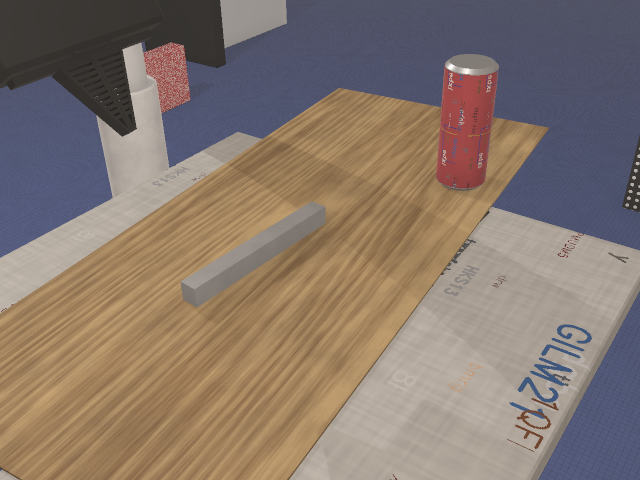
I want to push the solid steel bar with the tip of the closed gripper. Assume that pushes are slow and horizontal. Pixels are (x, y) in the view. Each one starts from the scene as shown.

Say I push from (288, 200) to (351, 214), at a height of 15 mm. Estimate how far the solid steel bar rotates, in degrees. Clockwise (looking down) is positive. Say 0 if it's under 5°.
15

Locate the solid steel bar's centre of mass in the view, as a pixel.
(259, 249)

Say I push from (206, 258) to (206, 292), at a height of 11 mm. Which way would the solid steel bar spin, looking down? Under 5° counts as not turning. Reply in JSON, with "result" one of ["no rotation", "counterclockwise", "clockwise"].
{"result": "counterclockwise"}

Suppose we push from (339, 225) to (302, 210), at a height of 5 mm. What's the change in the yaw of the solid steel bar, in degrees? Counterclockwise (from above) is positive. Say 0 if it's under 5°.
23

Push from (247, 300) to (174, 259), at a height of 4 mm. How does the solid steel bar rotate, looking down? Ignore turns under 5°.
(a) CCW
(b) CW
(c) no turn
b
